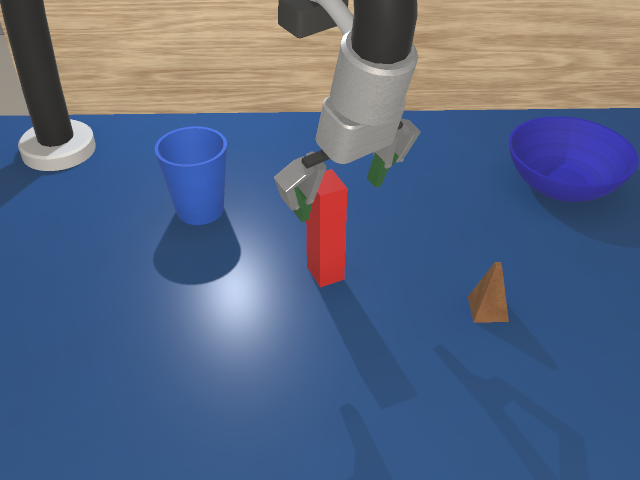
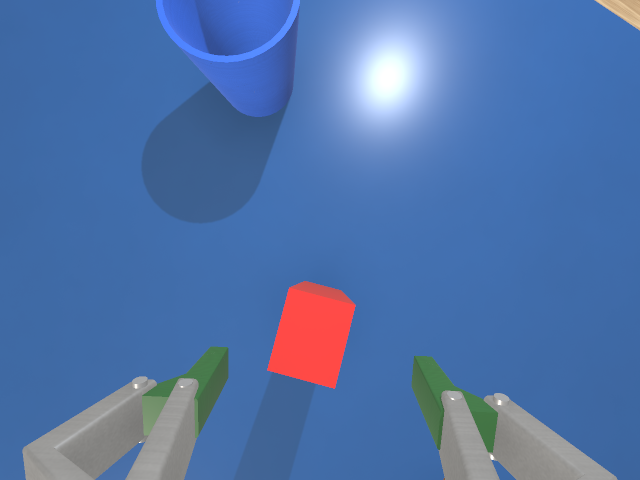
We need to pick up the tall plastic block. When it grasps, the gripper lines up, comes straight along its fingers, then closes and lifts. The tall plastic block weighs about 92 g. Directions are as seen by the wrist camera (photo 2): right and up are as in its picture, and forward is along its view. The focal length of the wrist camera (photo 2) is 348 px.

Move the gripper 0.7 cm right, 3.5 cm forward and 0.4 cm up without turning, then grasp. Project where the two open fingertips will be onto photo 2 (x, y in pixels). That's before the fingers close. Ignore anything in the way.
[260, 331] and [408, 337]

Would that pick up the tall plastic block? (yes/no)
yes

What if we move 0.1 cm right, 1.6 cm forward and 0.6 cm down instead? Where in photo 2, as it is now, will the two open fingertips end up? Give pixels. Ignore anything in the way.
[239, 364] and [405, 371]

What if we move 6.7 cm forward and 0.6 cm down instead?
[257, 334] and [383, 340]

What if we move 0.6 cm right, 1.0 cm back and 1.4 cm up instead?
[236, 337] and [434, 346]

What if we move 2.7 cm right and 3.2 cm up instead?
[293, 287] and [477, 295]
